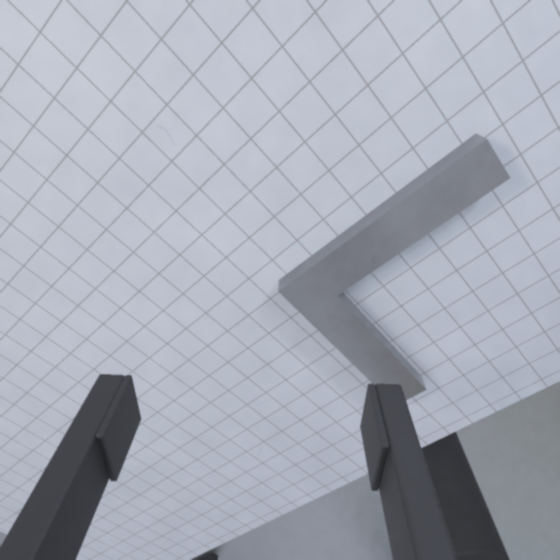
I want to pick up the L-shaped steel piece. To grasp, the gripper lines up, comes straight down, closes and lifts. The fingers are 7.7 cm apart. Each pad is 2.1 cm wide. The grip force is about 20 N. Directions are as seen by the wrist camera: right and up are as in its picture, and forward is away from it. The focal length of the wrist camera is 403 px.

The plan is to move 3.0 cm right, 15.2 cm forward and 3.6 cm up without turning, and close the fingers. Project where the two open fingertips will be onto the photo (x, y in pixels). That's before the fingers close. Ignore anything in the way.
[254, 285] and [362, 289]

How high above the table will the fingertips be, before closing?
0.3 cm

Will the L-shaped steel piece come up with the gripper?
Yes
